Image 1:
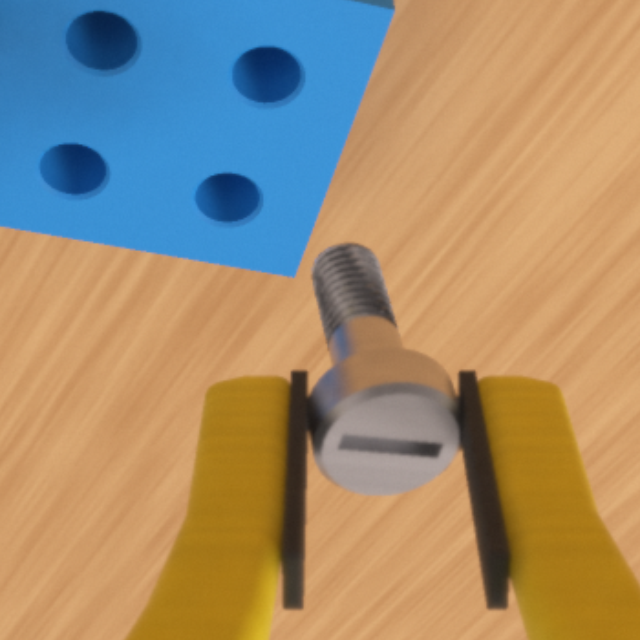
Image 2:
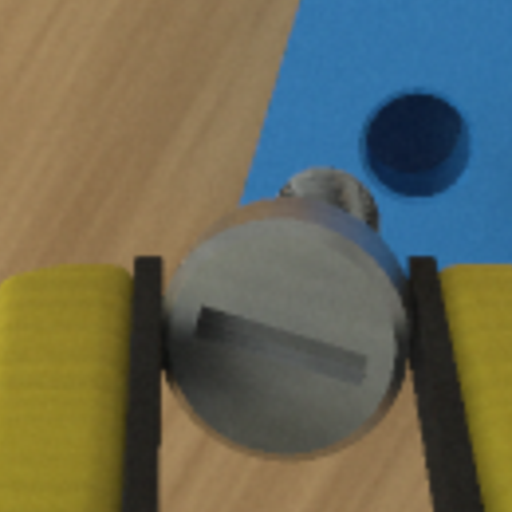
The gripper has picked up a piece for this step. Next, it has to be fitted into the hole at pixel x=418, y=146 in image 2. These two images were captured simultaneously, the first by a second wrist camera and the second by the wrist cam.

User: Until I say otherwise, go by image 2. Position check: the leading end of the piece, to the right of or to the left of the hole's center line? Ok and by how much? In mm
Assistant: Left, 6.0 mm

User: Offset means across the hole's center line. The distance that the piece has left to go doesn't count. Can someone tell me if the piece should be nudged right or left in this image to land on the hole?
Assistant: It should be nudged right.

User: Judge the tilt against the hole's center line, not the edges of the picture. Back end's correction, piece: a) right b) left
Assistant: a

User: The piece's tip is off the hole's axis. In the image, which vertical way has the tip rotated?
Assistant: Up

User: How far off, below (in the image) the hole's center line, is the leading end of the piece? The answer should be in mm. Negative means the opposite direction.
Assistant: 0.2
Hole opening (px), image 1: (266, 77)
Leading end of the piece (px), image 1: (344, 268)
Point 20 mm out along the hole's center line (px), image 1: (271, 208)
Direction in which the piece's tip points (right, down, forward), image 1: [-0.15, -0.58, 0.80]
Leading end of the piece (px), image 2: (326, 219)
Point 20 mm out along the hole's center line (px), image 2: (432, 192)
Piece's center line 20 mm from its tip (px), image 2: (284, 334)
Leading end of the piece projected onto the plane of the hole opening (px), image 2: (325, 149)
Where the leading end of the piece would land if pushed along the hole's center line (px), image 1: (327, 73)

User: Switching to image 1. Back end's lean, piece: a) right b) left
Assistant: a
